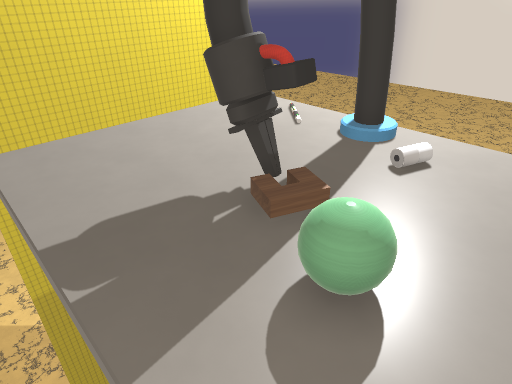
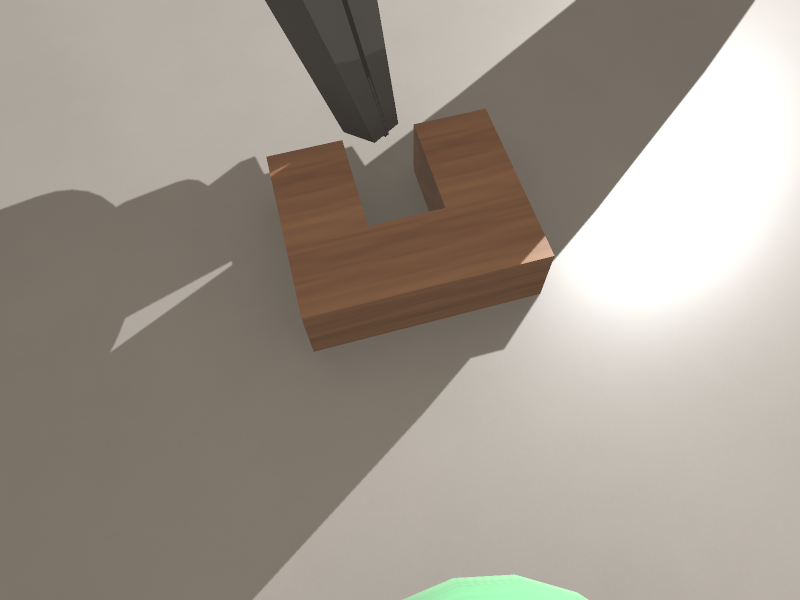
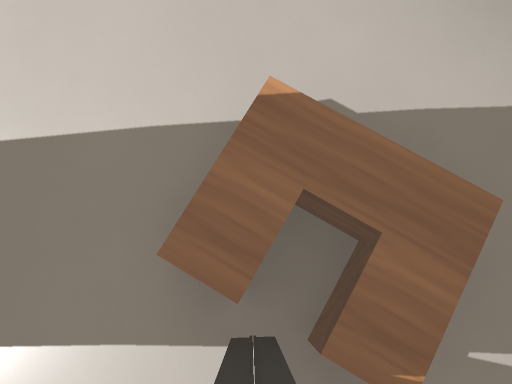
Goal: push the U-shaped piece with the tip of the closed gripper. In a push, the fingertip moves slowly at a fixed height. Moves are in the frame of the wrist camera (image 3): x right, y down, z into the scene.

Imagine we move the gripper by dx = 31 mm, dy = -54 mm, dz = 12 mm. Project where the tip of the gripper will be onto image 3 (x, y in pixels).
[358, 165]

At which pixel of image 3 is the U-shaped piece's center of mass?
[330, 223]

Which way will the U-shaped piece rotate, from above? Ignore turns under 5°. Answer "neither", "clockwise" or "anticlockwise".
neither
